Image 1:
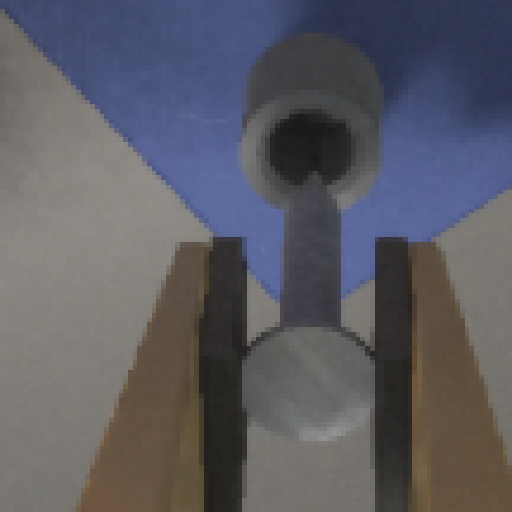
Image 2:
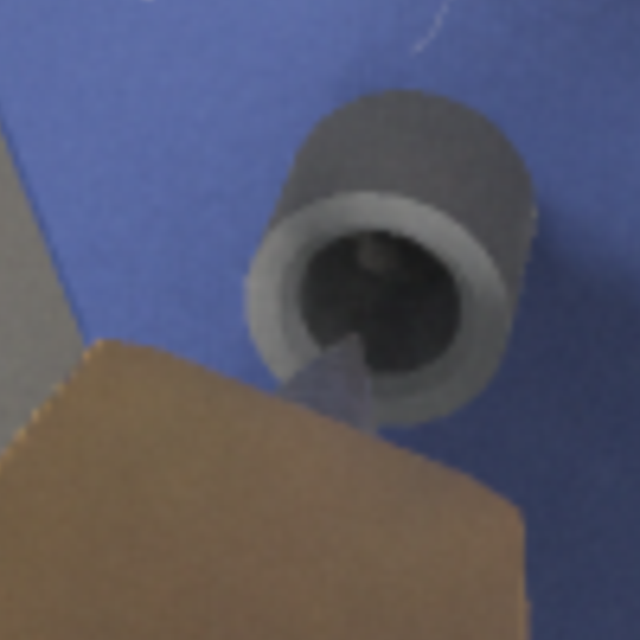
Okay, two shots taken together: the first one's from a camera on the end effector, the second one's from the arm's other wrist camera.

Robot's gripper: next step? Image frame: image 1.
It's lined up and straight, so guide it straight in.
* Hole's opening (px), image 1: (311, 154)
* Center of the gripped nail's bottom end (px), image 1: (314, 174)
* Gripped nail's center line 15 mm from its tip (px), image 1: (311, 278)
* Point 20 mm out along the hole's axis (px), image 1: (307, 285)
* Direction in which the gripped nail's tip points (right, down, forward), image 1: [0.02, -0.50, 0.86]
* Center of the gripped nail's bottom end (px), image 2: (353, 340)
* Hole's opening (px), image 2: (377, 312)
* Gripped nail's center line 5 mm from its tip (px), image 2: (331, 397)
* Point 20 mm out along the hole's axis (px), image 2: (295, 566)
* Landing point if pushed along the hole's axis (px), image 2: (362, 313)
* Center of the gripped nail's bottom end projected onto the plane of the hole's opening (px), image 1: (314, 160)
